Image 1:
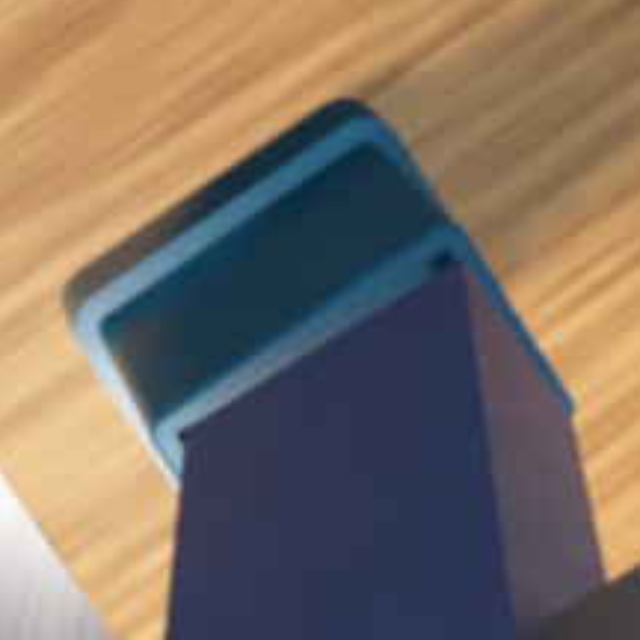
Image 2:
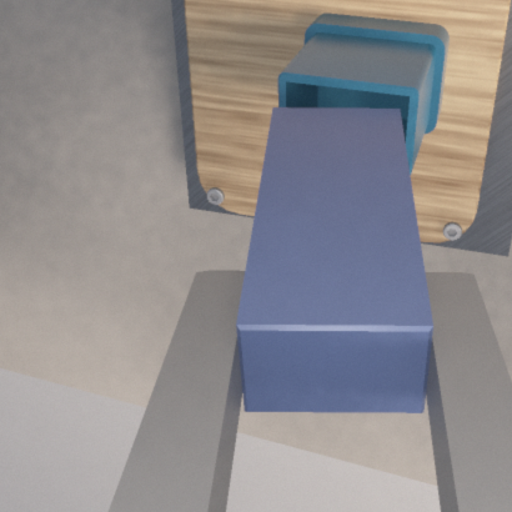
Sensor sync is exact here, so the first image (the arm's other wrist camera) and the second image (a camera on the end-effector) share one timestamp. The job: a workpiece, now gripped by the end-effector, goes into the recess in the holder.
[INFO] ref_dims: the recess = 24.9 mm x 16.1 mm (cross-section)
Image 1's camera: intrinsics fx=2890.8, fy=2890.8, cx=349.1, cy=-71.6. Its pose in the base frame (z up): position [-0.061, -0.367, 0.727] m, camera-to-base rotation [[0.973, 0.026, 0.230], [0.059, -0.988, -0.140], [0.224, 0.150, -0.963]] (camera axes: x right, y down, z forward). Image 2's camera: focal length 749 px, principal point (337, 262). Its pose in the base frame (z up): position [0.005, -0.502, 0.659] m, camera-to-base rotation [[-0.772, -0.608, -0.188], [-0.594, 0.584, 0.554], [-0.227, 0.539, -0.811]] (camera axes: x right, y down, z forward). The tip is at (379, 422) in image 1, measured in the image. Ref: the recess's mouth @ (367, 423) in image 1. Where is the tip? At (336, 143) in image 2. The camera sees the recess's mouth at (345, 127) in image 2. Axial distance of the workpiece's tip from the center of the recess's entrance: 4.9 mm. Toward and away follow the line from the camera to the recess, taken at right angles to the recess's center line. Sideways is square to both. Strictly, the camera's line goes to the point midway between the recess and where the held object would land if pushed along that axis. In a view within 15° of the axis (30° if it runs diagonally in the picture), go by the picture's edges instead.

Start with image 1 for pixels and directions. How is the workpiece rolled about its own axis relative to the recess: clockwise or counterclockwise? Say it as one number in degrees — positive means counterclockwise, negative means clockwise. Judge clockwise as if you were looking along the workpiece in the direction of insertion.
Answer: 1
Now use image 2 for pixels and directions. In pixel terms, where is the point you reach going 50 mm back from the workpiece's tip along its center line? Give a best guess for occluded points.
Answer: (334, 304)
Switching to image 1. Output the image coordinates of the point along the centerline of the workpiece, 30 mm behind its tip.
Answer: (390, 613)
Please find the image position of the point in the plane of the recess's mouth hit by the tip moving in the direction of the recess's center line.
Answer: (364, 402)
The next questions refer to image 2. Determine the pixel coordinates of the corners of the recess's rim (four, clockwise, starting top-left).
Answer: (285, 81), (409, 96), (402, 171), (286, 155)
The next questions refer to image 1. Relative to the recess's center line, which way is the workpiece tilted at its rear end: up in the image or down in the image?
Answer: Down
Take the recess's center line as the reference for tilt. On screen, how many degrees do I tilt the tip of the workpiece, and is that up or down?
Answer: 5°, down
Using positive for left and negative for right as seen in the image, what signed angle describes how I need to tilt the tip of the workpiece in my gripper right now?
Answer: 12°
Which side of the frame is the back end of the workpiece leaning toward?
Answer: Left
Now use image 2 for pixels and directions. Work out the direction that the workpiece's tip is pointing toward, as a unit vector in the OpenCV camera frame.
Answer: [0.00, -0.59, 0.81]
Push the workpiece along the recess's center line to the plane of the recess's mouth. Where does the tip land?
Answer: (341, 133)
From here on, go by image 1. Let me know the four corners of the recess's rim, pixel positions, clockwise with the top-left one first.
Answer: (174, 434), (447, 246), (554, 412), (287, 598)
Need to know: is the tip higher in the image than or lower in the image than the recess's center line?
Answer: Higher
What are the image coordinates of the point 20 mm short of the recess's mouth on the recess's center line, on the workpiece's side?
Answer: (433, 513)
